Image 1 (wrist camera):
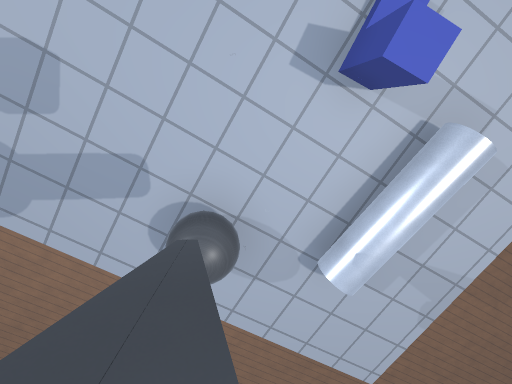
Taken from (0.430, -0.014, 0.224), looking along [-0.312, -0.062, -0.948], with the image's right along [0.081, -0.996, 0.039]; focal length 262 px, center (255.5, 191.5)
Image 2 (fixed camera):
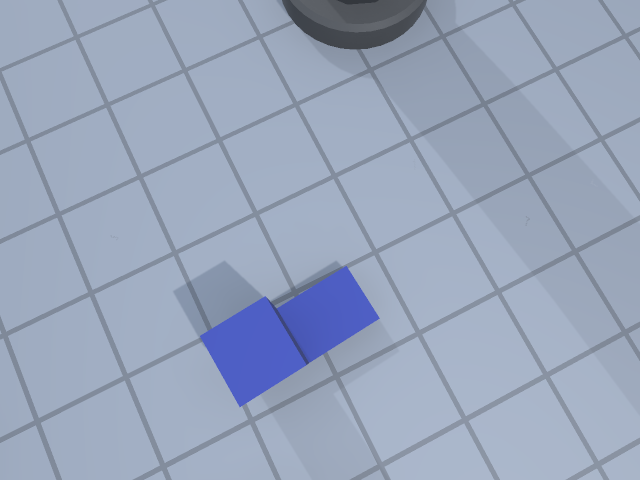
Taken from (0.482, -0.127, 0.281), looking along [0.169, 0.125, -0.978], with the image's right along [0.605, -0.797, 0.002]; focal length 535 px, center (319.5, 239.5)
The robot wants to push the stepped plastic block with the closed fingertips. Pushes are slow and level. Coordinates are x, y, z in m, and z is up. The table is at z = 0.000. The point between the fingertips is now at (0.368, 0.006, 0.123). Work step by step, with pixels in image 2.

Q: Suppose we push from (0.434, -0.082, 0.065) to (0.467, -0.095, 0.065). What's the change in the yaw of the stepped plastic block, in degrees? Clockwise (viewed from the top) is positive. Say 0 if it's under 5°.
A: Center of mass: (277, 342)
Path: (151, 384) to (230, 336)
Looking along the push, its line passes 0.010 m left of the center of mass.
Pushing on the left turns it clockwise.
Answer: 11
